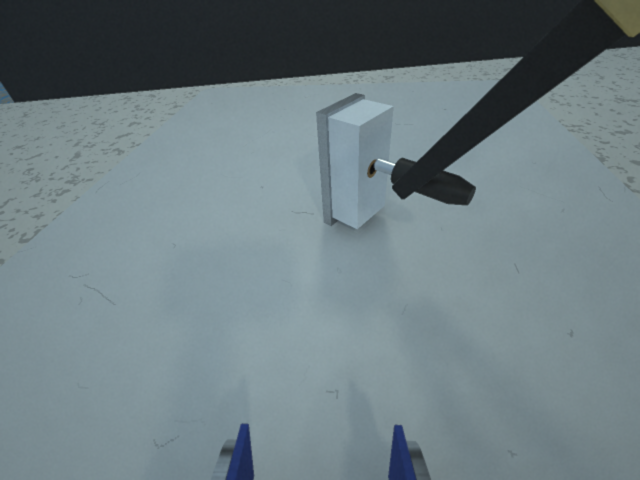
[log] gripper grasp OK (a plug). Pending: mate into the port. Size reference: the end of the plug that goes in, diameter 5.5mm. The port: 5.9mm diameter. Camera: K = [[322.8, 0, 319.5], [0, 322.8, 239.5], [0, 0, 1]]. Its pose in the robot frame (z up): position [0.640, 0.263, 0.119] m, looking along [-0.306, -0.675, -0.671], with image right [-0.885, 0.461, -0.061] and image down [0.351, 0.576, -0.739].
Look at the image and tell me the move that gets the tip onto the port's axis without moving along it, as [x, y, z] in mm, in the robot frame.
[-7.5, -2.9, -8.7]
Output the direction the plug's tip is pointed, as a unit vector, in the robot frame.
[0.36, -0.93, 0.00]
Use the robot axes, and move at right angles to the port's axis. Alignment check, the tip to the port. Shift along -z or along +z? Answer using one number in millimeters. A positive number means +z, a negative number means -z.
-8.7
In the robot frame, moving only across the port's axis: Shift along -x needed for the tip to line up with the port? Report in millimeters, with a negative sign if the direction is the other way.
7.5
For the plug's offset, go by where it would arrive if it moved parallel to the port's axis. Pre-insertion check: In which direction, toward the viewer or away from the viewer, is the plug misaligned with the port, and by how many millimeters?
Toward the viewer, 11.5 mm
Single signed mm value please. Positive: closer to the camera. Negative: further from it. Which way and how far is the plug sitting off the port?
11.5
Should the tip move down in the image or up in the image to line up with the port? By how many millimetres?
Down, 2.8 mm
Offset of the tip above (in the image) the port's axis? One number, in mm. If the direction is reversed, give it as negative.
2.8
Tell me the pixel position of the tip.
(376, 163)
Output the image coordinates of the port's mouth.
(372, 168)
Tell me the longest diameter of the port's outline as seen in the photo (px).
12 px
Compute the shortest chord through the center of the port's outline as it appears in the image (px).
6 px
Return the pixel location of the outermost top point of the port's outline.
(374, 162)
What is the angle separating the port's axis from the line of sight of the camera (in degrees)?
62 deg
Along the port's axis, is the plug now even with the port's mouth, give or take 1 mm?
No
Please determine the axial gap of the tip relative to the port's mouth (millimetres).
7.2 mm
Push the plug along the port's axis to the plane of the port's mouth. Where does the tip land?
(363, 159)
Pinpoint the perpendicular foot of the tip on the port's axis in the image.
(385, 173)
